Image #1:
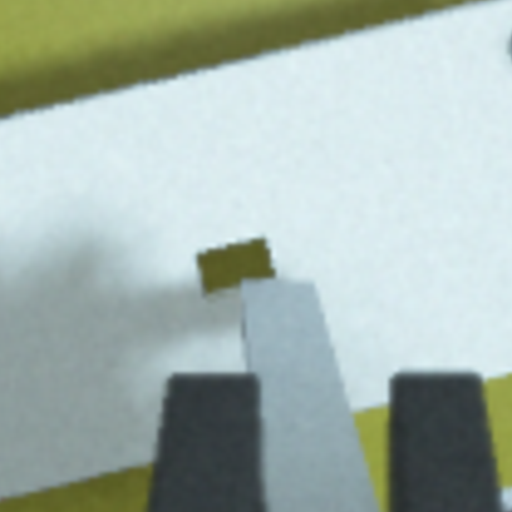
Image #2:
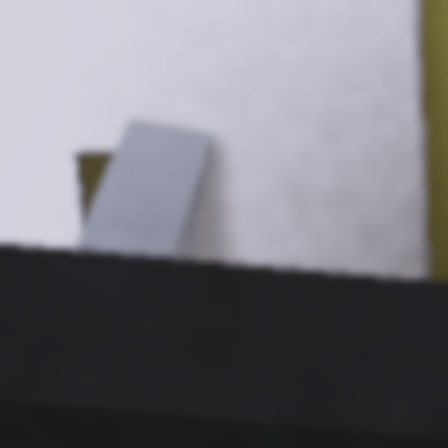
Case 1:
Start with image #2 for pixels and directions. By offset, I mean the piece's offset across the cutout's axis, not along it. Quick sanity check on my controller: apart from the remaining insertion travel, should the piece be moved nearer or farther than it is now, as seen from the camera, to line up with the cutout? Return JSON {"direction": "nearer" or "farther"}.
{"direction": "farther"}
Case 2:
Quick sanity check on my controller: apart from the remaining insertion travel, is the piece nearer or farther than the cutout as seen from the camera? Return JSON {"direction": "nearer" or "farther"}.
{"direction": "nearer"}
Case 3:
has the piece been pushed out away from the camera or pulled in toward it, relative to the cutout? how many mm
pulled in toward the camera, 4.4 mm
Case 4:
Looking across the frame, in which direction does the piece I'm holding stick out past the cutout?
To the right.
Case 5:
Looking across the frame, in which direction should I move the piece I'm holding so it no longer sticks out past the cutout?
To the left.
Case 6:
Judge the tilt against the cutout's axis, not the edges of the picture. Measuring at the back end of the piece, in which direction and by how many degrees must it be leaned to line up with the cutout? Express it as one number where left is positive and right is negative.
-3°
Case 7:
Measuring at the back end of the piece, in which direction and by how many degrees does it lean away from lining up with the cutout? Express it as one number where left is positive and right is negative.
+3°
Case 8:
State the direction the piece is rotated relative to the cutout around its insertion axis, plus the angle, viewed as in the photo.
clockwise, 13°
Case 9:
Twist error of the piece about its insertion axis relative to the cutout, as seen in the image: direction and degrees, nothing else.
clockwise 13°
